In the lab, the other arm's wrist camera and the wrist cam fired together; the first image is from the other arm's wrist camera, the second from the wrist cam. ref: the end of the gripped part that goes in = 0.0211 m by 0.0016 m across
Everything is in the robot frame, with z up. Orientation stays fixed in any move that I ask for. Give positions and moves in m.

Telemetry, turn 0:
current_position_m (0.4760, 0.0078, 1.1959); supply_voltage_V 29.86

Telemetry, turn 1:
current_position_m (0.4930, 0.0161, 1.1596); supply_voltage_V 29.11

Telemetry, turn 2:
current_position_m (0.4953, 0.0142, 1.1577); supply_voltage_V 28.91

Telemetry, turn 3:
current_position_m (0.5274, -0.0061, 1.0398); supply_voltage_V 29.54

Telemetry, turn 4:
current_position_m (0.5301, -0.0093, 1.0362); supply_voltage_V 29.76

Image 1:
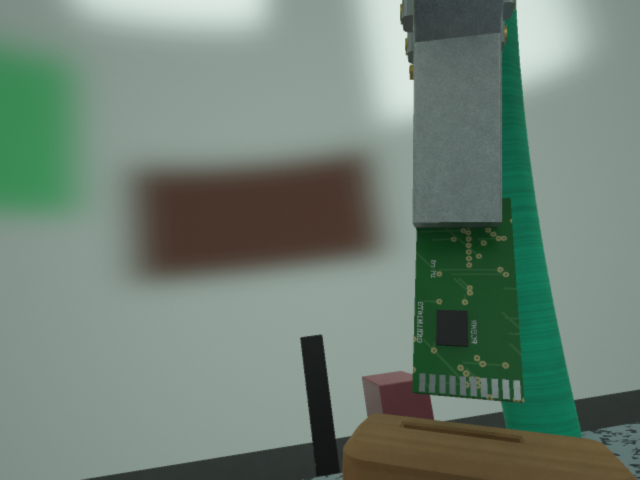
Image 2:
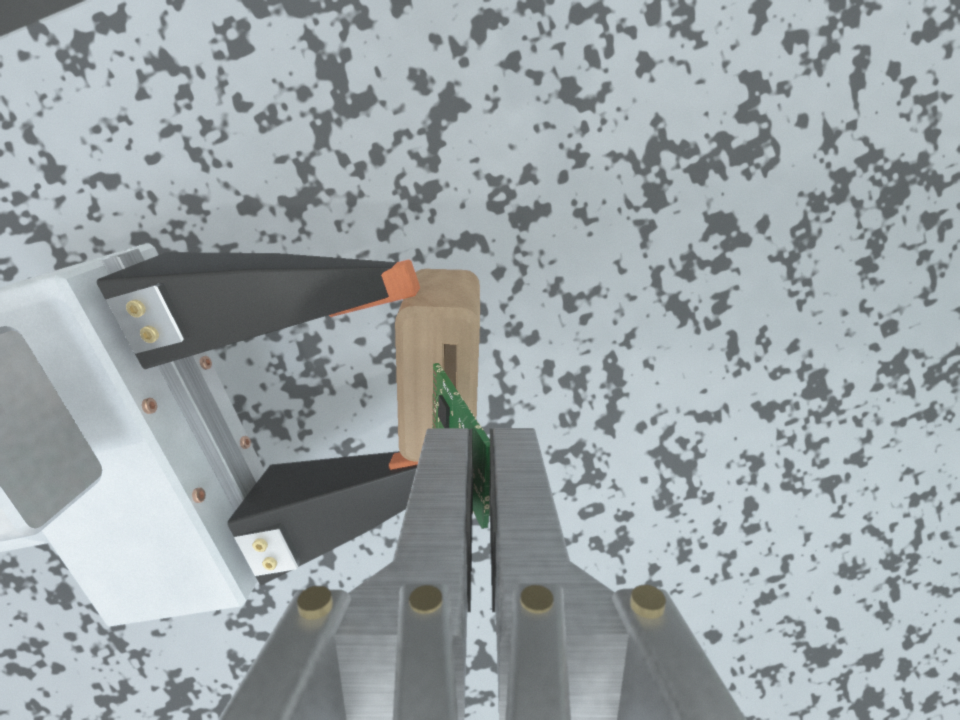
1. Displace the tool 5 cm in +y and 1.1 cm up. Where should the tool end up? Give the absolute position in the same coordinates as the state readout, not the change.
(0.5301, 0.0407, 1.0472)

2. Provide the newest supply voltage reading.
29.76 V

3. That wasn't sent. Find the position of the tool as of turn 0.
(0.4760, 0.0078, 1.1959)
